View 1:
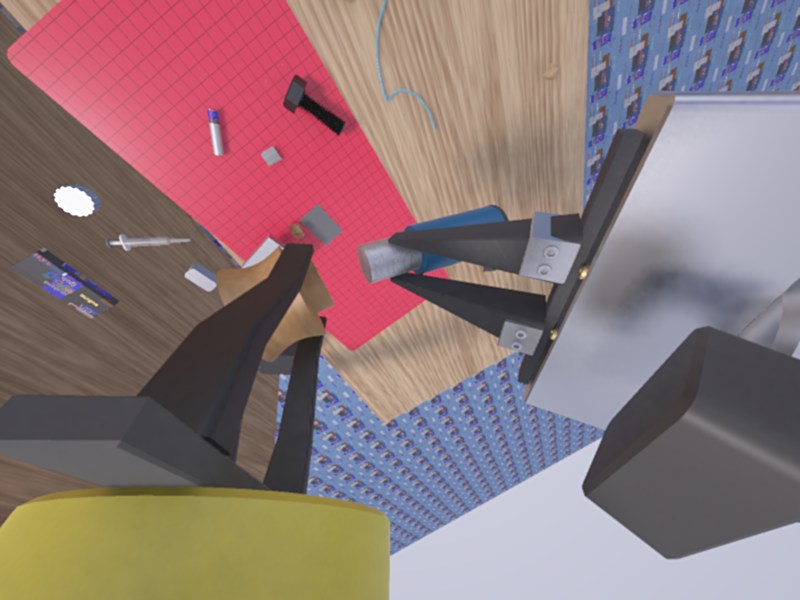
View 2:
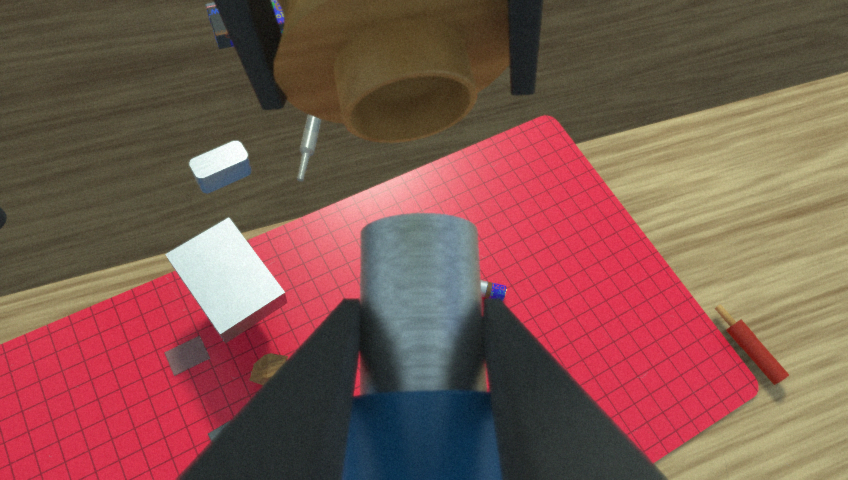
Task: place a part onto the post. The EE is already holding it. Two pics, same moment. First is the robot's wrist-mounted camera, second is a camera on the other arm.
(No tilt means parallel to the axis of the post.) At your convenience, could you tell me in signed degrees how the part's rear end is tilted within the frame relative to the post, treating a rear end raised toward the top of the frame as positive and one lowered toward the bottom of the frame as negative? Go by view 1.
-9°
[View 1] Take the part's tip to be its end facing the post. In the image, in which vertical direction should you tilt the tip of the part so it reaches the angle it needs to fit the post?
Down
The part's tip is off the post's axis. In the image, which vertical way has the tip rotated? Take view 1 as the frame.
Up
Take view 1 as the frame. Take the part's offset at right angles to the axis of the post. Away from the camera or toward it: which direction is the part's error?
Toward the camera.
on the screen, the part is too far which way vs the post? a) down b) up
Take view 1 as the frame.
a
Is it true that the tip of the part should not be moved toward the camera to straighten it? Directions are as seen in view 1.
Yes
